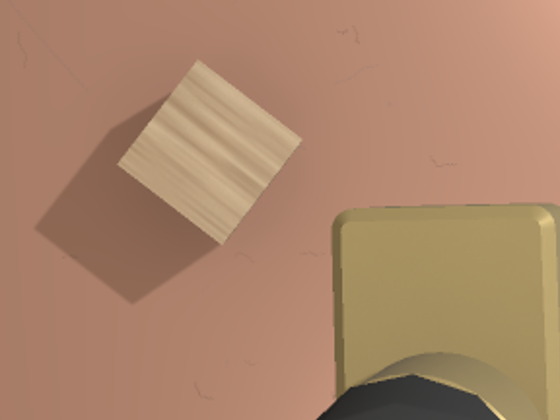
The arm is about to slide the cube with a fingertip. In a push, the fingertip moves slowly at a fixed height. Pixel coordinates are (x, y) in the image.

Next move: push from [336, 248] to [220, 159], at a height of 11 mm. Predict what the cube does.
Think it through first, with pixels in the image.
In the image, it goes mostly left.
The center of mass is at [212, 154].
The push's line passes through the center of mass.
Pushing left, through the center of mass, slides it with almost no turn.
Answer: It slides along with almost no turn.
